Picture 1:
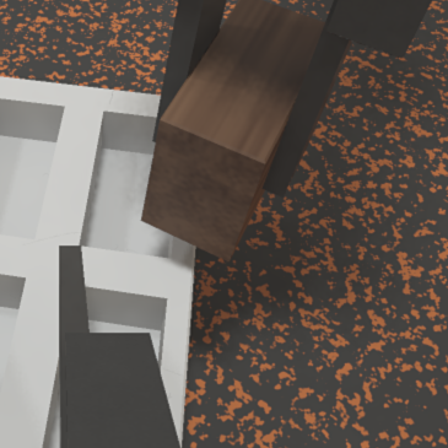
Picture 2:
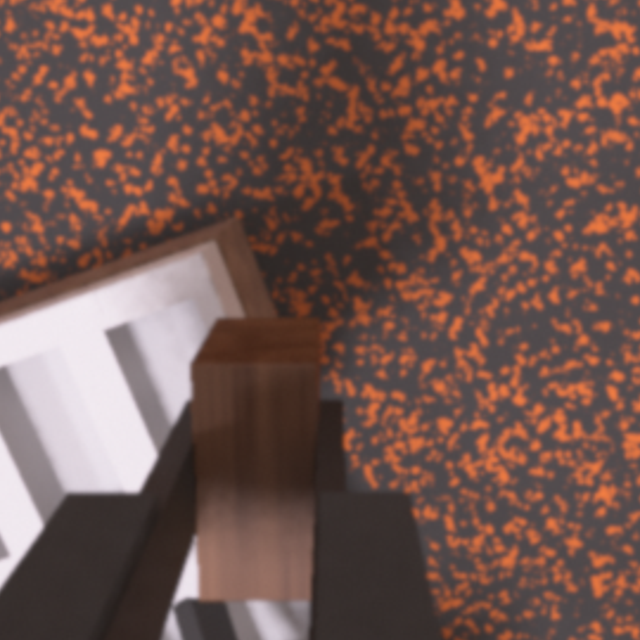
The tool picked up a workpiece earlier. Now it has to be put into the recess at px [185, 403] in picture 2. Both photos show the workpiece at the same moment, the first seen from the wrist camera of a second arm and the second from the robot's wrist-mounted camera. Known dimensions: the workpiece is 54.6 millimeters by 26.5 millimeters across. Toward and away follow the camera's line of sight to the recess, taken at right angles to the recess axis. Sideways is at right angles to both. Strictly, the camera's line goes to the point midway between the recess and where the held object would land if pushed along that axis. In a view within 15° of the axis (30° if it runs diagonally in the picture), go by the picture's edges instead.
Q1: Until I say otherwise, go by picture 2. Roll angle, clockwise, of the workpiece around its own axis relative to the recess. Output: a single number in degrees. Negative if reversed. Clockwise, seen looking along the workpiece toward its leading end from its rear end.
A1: 20
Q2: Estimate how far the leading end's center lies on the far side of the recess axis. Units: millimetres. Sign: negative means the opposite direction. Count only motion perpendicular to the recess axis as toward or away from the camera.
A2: -13
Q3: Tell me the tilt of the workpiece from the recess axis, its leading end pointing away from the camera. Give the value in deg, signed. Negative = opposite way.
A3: 1
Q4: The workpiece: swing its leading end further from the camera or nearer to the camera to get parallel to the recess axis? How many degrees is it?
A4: Nearer, 1 degree
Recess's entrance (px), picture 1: (134, 179)
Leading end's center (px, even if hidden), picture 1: (221, 174)
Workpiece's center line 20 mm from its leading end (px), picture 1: (234, 130)
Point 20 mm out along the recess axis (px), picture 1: (139, 138)
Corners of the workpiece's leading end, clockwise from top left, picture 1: (215, 101), (291, 132), (227, 260), (143, 221)
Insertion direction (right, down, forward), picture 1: [0.01, 0.63, 0.77]
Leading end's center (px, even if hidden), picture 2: (270, 417)
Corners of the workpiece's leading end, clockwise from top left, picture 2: (219, 319), (317, 319), (318, 510), (225, 510)
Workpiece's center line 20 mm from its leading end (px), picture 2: (264, 446)
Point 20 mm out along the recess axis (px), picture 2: (170, 429)
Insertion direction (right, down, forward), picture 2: [0.03, -0.23, 0.97]
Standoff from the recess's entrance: 16 mm
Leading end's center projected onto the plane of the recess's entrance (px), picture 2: (276, 397)
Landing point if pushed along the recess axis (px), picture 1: (213, 206)
